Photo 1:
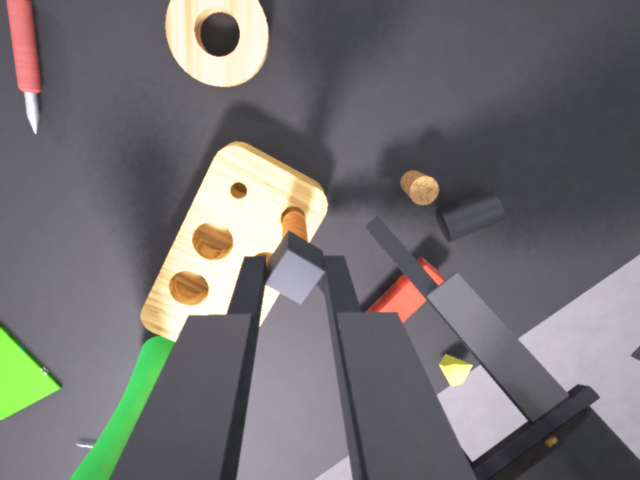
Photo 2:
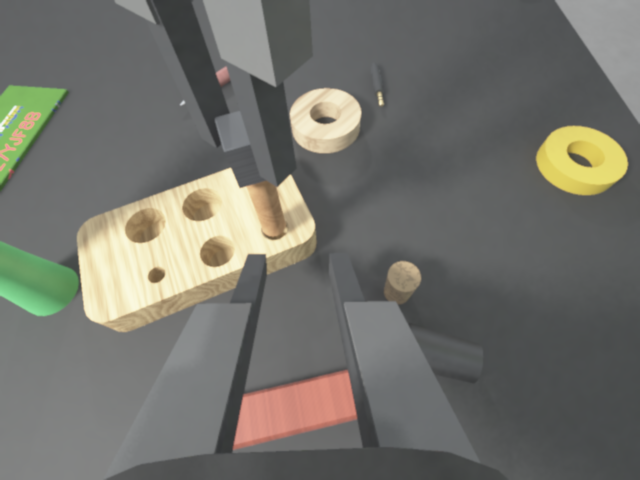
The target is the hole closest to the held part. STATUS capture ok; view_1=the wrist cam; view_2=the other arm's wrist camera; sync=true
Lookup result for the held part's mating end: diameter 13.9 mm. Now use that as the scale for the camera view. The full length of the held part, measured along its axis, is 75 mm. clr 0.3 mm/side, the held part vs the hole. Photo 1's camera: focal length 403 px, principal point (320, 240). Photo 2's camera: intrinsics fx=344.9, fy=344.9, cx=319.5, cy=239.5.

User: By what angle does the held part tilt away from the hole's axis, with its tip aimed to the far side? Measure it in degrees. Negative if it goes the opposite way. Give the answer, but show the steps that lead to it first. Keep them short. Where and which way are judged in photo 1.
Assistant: If it were straight, the held part would be seen about 17° from end-on
It's seen about 17° from end-on
Its tail end leans 17 - 17 = 0°
Answer: 0
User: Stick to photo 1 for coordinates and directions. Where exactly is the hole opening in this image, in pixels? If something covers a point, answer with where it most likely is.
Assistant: (292, 218)
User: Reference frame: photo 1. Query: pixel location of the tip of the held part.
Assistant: (294, 222)
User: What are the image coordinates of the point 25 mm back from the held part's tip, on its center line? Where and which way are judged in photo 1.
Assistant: (294, 236)
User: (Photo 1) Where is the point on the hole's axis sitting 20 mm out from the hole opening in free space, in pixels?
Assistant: (292, 229)
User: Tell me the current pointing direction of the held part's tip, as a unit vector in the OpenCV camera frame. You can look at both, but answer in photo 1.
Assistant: [-0.06, -0.34, 0.94]
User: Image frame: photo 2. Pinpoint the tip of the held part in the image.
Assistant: (273, 225)
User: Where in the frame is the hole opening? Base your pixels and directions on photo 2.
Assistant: (274, 228)
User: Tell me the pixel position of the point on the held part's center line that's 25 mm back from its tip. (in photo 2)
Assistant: (266, 201)
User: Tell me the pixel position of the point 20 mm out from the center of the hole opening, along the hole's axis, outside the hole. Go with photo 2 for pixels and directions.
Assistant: (269, 210)
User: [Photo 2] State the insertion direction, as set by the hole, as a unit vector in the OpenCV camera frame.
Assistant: [0.04, 0.46, 0.88]
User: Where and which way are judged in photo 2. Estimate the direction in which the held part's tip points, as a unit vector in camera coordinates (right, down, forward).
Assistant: [0.04, 0.46, 0.88]
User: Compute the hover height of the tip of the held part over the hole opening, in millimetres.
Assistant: 5.4 mm
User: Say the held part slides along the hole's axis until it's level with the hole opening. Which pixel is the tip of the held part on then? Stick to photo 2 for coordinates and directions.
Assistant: (275, 230)
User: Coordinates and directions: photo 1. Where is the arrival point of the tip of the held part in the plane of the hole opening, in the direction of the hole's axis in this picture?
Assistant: (294, 219)
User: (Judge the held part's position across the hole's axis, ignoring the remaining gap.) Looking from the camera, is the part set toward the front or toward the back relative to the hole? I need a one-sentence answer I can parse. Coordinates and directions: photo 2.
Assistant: It is set toward the front.
